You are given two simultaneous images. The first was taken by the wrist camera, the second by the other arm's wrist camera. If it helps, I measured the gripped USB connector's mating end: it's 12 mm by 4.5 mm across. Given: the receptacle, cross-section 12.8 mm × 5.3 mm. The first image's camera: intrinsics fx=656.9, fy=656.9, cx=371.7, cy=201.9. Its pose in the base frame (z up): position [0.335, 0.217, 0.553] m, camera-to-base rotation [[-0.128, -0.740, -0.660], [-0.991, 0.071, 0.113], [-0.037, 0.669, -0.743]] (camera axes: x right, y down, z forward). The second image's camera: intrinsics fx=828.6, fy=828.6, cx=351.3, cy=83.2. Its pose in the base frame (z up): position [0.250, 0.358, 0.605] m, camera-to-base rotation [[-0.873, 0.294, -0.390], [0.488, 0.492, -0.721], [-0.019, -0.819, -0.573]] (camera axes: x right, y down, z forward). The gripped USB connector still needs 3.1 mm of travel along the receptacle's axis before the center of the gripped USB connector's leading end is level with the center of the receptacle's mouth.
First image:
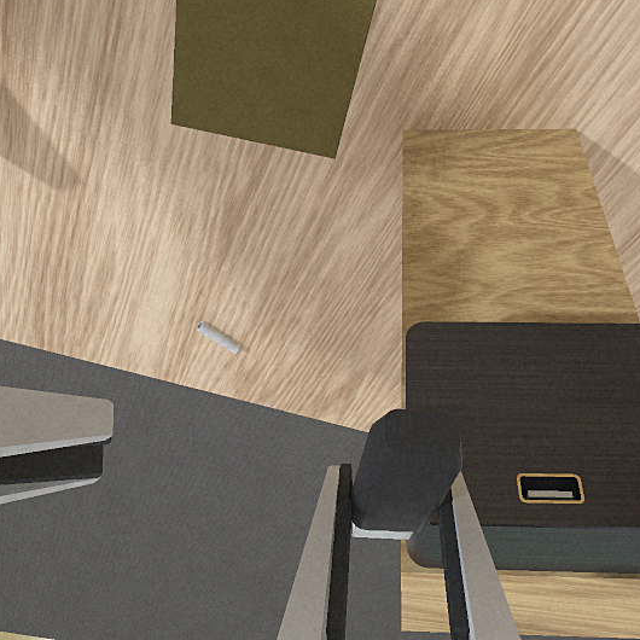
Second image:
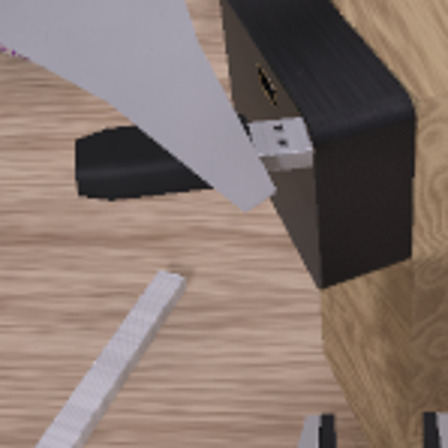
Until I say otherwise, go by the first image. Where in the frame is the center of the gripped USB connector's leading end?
(380, 527)
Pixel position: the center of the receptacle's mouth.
(550, 488)
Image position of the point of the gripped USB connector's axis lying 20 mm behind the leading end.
(396, 491)
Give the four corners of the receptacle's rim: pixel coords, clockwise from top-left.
(519, 476), (577, 477), (581, 501), (522, 499)
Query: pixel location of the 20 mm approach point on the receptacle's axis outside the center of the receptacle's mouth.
(564, 443)
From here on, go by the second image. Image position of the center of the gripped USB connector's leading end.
(307, 141)
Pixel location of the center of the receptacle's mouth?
(267, 85)
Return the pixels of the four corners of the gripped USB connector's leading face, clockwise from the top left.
(302, 116), (313, 149), (313, 167), (302, 133)
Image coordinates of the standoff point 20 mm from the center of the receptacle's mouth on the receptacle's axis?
(189, 106)
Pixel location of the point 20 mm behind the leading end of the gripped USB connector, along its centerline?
(211, 152)
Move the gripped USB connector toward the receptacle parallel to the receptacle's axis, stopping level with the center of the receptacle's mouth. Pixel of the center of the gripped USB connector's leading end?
(321, 137)
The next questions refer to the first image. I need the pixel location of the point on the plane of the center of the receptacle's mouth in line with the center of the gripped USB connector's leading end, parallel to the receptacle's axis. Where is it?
(381, 533)
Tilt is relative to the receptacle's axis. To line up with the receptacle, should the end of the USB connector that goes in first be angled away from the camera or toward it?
toward
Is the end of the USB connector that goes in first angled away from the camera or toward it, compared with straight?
away
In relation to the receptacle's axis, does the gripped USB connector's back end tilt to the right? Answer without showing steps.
Yes
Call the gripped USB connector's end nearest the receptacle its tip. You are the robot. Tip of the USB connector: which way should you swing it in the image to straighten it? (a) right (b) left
a
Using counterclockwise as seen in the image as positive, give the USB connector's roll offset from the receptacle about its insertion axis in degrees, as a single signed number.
2
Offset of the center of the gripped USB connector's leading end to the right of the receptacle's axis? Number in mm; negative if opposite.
-34.0
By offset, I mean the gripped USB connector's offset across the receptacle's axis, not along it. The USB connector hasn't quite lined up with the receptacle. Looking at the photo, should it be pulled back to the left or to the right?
It should be pulled back to the right.
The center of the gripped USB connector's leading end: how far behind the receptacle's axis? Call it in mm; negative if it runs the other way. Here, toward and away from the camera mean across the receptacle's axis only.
-18.0
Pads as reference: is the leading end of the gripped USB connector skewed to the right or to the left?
Left
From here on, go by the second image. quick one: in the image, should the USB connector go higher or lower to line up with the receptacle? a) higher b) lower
a
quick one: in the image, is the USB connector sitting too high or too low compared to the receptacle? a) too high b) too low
b
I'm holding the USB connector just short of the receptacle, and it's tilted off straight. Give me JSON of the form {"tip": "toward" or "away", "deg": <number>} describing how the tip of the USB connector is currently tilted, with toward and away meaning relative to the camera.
{"tip": "toward", "deg": 5}
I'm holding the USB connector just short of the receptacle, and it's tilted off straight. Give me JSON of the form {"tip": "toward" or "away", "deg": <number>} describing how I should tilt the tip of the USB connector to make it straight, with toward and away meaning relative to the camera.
{"tip": "away", "deg": 5}
